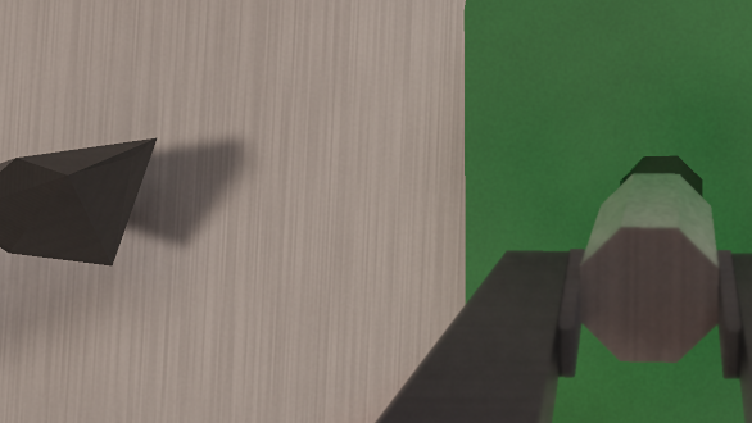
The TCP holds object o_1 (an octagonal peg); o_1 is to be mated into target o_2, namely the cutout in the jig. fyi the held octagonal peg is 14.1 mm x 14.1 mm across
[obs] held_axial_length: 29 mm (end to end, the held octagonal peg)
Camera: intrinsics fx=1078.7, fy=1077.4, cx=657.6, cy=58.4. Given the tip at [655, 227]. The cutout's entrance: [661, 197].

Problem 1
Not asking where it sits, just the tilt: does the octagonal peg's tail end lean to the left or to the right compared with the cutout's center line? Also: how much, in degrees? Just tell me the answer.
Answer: Right, 1°
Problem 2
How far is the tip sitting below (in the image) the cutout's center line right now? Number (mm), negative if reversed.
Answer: -0.4
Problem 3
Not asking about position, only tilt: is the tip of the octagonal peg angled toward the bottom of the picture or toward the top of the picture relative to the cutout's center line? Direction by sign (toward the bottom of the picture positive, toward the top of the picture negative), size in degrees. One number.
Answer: -9
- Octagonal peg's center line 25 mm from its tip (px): [650, 284]
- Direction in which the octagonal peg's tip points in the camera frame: [0.02, -0.08, 1.00]
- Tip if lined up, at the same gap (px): [643, 230]
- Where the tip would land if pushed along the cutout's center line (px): [669, 195]
